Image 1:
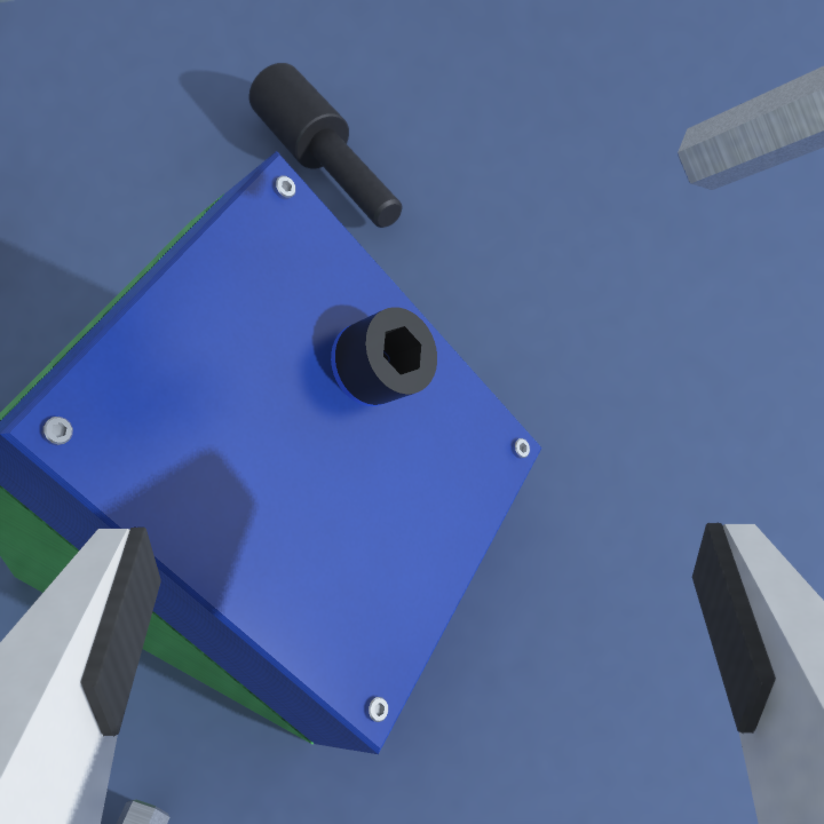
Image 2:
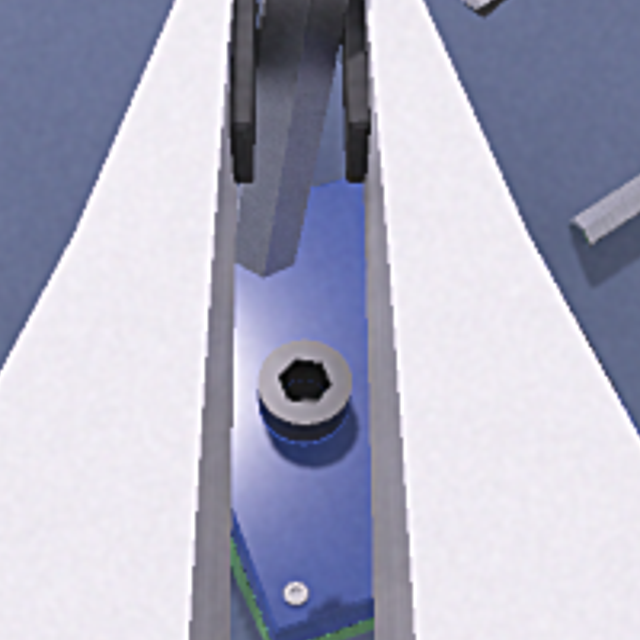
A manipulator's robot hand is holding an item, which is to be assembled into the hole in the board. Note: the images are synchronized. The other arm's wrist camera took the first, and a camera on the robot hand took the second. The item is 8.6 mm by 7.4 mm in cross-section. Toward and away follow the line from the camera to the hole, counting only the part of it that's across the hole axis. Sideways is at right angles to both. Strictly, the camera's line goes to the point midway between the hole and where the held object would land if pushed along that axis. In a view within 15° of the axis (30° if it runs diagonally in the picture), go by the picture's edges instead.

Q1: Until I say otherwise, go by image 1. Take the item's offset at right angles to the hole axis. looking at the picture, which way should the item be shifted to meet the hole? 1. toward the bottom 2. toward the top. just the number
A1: 1

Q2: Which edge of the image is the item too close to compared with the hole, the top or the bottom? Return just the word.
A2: top

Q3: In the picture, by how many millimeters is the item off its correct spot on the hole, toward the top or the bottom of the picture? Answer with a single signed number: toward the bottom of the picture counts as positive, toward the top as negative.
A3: -8.4 mm

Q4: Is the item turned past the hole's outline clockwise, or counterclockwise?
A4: clockwise

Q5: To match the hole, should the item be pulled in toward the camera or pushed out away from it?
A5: Pulled in

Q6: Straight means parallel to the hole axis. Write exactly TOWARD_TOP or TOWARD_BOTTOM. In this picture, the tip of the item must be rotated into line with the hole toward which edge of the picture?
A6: TOWARD_BOTTOM

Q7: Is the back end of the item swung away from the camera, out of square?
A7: No
